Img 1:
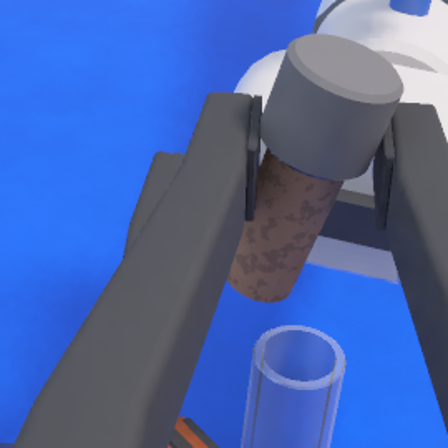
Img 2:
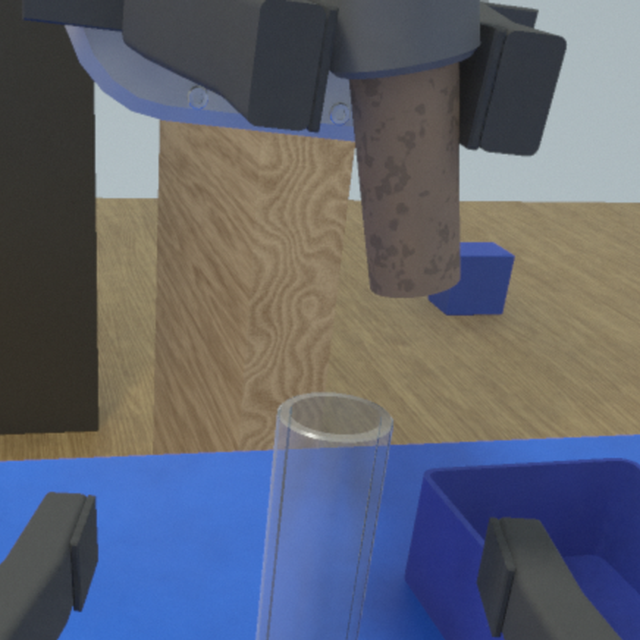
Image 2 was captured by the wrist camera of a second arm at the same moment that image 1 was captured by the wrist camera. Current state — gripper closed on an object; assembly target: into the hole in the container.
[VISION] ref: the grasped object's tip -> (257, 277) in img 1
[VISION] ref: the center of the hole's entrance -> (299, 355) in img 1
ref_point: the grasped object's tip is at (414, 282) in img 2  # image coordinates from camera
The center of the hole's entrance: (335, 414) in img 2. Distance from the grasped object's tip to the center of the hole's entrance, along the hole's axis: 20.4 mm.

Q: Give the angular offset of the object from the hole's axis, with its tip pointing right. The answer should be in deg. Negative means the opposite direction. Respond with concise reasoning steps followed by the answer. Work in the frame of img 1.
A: Tip at (257, 277)
30 mm back along its center line: (312, 147)
If it were straight, that would be at (275, 139)
The difference has a component of 38.2 px right
At about 5.9 px/mm, that's 38.2 / 5.9 = 6.5 mm
Its top leans asin(6.5 / 30) = 13° that way, so its tip points left
Final answer: -13
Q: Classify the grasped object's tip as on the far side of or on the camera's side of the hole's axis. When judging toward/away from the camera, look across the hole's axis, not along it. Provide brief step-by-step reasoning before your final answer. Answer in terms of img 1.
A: Img 1: tip at (257, 277), hole at (299, 355)
Img 2: tip at (414, 282), hole at (335, 414)
Let g be the gap along the axis, d the offset away from img 1's camera, and s the offset to the right in img 1
s ≈ -10.0 mm
In img 1 it looks 12.6 mm out along the axis: 0.74 g + 0.67 d + 0.02 s = 12.6
In img 2 it looks 20.9 mm out along the axis: 0.92 g - 0.39 d - 0.07 s = 20.9
Solving: g = 20.5 mm, d = -3.5 mm
Final answer: Camera's side
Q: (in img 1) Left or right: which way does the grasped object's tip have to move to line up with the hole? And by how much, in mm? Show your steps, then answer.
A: Tip at (257, 277), hole at (299, 355)
Gap along the axis ≈ 20.4 mm
Pushed straight in, it lands at (247, 359)
Its miss has a component of 50.9 px left
Scale that way ≈ 5.1 px/mm
Offset = 50.9 / 5.1 = 10.0 mm
Final answer: Right, 10.0 mm
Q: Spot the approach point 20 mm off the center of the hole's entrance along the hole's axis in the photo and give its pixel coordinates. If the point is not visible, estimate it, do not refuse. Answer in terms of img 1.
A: (312, 275)
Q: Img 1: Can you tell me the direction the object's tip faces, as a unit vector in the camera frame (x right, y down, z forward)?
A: [-0.30, 0.79, 0.53]
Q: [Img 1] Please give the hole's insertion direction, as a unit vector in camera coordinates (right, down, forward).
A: [-0.09, 0.84, 0.54]
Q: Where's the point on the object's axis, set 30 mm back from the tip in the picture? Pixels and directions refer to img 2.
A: (402, 62)
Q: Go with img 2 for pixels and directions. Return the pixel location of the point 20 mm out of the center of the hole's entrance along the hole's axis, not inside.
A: (351, 289)
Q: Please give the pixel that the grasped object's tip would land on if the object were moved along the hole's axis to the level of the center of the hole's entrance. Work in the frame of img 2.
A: (393, 407)
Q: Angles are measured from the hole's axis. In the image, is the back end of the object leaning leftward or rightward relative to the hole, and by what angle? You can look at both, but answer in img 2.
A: Leftward, 12°
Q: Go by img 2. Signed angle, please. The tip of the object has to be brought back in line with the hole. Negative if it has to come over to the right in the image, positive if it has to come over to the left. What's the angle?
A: 12°
